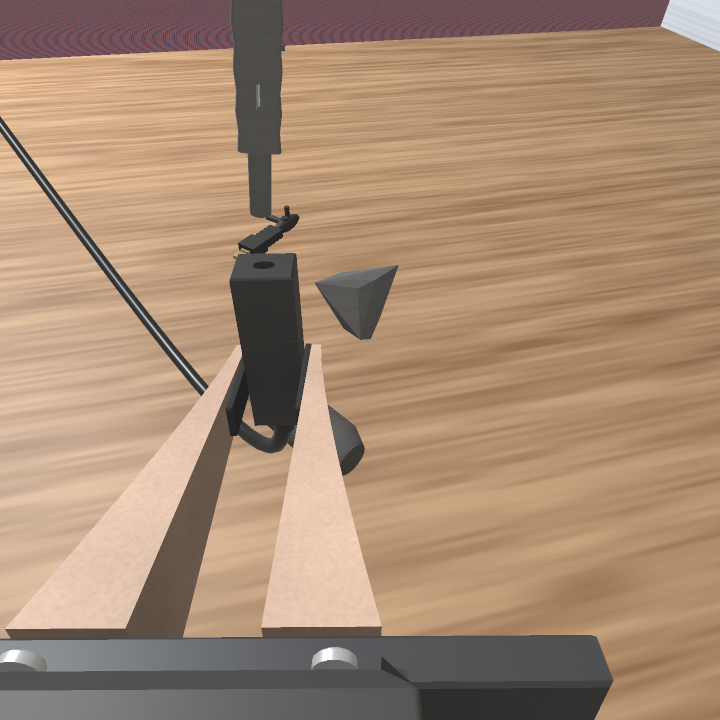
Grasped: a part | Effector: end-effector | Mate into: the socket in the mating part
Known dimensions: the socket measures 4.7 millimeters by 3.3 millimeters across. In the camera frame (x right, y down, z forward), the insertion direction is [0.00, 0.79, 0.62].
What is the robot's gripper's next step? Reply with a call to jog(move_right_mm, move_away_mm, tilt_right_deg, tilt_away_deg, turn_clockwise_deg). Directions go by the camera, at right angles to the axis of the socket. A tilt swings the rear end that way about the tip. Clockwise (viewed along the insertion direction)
jog(-0.7, -6.9, -5, 15, 7)
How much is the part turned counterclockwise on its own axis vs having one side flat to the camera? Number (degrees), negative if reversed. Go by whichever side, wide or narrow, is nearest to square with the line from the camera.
0
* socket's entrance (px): [263, 265]
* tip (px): [260, 213]
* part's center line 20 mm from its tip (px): [258, 121]
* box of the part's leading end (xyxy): [250, 208, 271, 218]
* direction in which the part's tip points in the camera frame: [-0.13, 0.61, 0.78]
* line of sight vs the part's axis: 53 deg
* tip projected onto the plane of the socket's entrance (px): [265, 250]
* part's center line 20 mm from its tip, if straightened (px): [247, 110]
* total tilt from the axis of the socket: 16 deg
